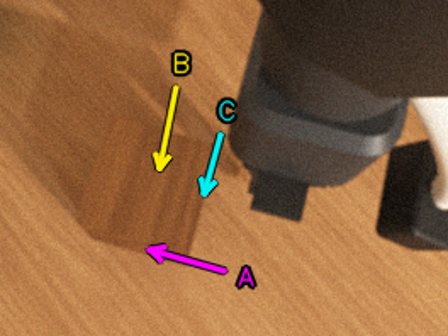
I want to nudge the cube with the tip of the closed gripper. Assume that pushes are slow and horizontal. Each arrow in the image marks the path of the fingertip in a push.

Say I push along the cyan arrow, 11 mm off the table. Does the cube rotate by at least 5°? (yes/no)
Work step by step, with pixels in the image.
The push goes from (220, 134) to (204, 193).
In the image, it goes mostly down.
The center of mass is at (151, 196). Projected to the push's height, it's at (152, 203).
The push's line passes right of the center of mass.
Pushing down, right of the center of mass, turns it clockwise.
Answer: yes
